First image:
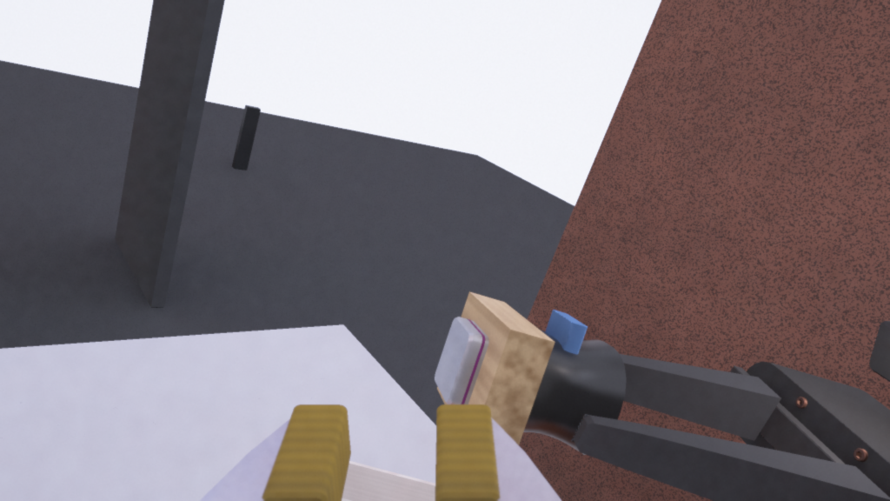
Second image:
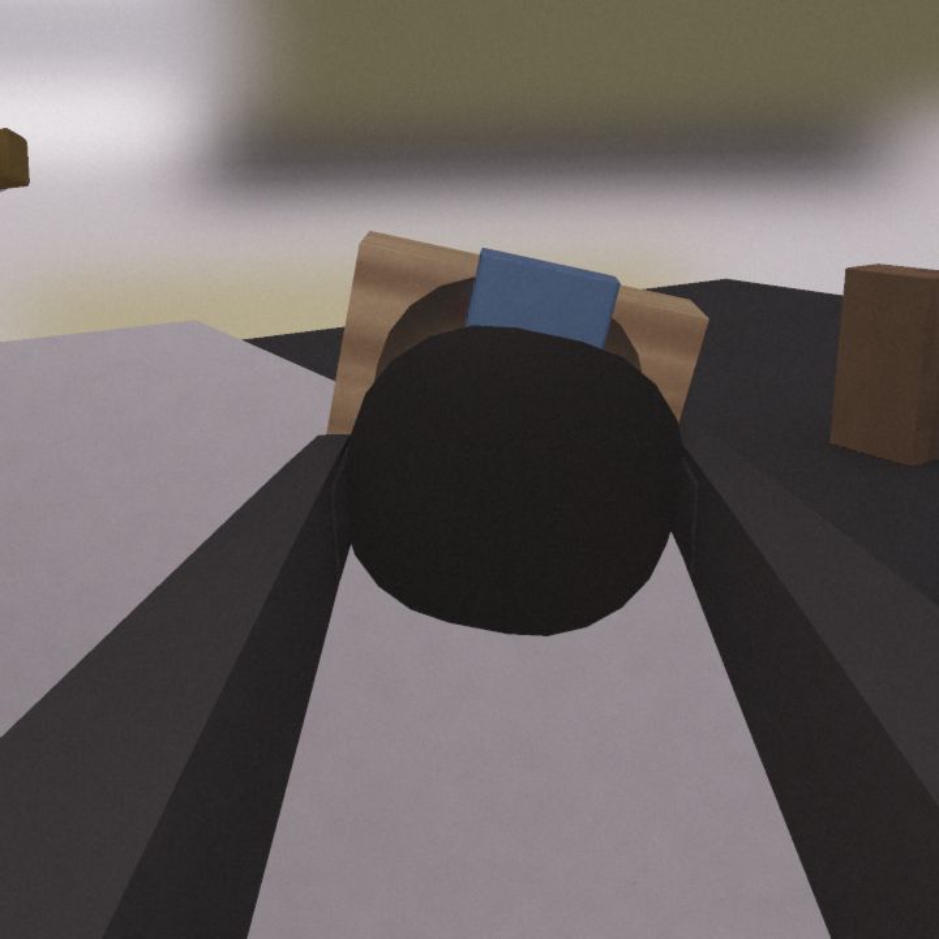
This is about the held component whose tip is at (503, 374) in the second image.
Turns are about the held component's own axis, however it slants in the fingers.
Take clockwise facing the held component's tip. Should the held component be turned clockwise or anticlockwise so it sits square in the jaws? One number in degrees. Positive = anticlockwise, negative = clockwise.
-13
